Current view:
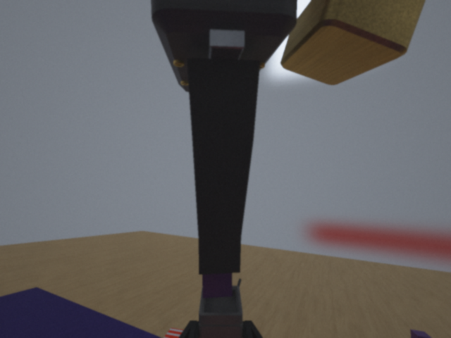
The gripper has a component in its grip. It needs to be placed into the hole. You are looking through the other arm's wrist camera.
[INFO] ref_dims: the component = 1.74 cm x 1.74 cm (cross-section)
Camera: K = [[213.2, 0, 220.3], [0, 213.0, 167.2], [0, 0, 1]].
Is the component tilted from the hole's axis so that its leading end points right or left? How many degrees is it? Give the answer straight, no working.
0.0 degrees

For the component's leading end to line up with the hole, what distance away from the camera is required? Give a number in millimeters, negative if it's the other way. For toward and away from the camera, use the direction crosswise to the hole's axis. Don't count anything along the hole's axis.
-3.3

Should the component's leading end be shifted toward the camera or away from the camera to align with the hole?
Toward

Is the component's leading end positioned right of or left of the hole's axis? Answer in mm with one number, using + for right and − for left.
-2.6

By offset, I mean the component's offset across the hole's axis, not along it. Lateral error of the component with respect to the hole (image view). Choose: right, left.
Left

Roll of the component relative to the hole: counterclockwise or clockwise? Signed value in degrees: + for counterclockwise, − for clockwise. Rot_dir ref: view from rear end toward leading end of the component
4.7

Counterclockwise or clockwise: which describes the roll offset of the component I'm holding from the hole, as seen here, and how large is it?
Counterclockwise, 4.7°.

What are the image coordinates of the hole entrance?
[220, 298]

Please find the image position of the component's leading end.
[216, 287]

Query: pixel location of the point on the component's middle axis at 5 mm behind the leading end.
[216, 280]

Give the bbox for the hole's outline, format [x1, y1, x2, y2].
[203, 287, 237, 310]

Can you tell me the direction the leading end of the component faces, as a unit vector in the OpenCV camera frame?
[0.00, 0.99, 0.12]

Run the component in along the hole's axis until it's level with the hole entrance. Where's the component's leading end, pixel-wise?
[216, 294]

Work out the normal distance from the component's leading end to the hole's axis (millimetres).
4.2 mm
